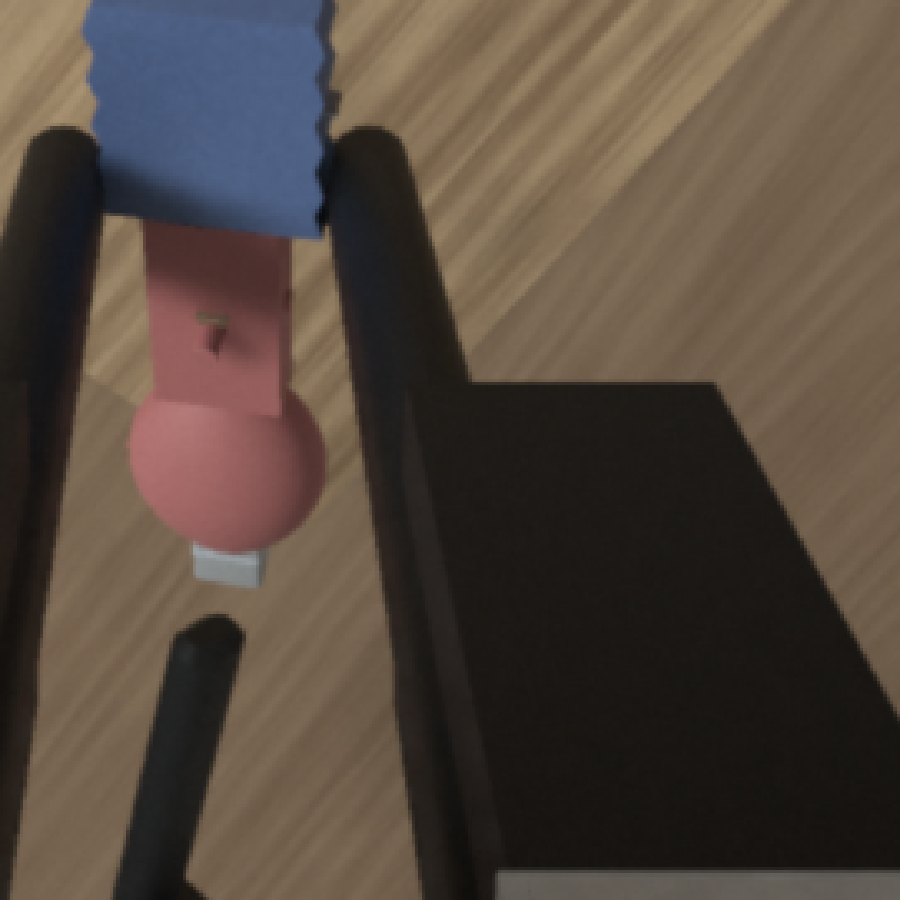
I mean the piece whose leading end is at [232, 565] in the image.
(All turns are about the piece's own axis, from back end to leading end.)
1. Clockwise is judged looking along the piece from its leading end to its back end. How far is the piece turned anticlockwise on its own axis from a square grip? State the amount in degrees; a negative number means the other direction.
12

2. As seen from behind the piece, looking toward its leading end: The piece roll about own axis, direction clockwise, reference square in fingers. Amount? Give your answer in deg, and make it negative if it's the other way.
12

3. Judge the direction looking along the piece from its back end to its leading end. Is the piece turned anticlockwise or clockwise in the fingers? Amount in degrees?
clockwise, 12°

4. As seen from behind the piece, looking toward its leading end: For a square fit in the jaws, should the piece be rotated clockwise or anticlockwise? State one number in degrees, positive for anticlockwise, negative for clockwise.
12
